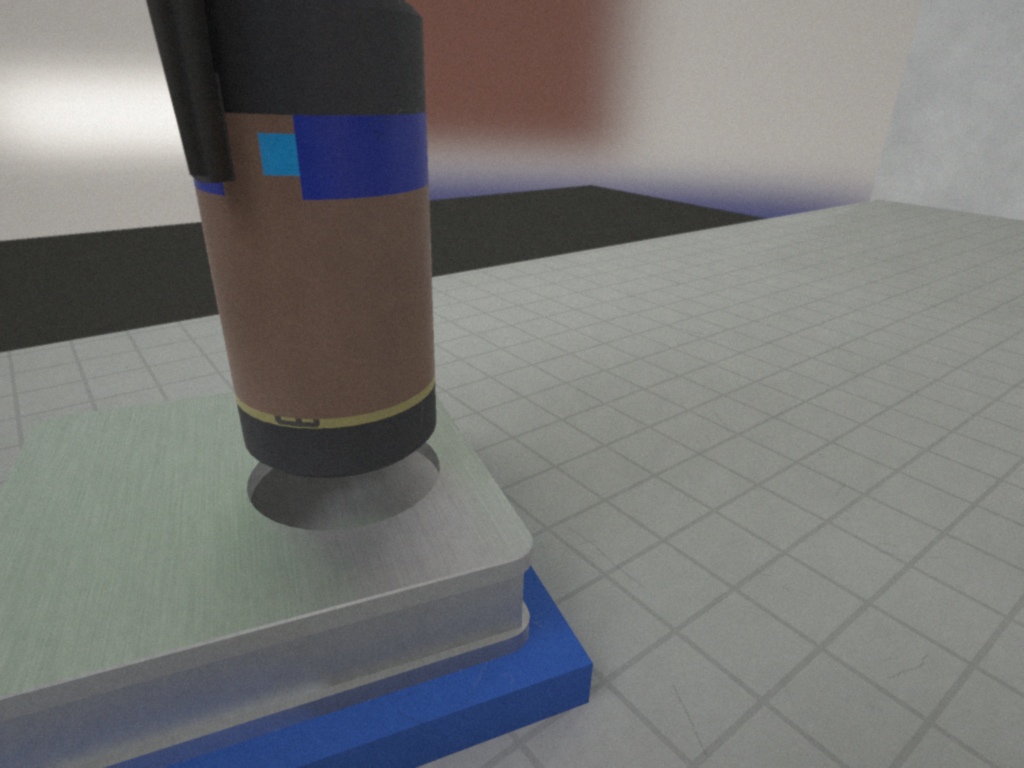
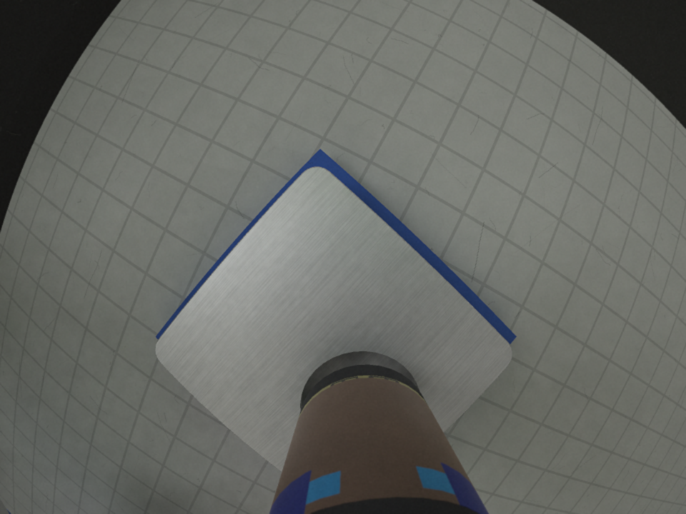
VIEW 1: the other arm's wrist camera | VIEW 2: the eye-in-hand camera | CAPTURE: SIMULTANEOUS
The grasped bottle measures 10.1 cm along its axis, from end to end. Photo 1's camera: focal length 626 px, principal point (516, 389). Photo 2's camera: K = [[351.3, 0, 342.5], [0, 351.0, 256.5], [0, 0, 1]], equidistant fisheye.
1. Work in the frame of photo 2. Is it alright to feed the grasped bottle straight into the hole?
Yes. It's lined up and straight, so guide it straight in.
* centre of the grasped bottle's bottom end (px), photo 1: (344, 430)
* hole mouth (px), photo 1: (346, 470)
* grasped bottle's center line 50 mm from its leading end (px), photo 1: (321, 220)
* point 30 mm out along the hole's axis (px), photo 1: (334, 360)
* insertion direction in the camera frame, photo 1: [-0.03, 0.90, 0.44]
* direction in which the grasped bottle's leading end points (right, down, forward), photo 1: [-0.03, 0.90, 0.44]
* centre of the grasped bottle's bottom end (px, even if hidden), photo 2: (364, 421)
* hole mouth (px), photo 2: (361, 408)
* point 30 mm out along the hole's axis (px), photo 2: (364, 447)
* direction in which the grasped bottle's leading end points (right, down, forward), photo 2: [0.01, 0.01, 1.00]
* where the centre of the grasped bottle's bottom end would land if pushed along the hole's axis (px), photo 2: (362, 409)
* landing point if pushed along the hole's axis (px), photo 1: (348, 469)
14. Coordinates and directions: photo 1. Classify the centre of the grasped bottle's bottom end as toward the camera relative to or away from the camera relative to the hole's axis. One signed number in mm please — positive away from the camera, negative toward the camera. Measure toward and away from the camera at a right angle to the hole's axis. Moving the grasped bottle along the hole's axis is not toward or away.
0
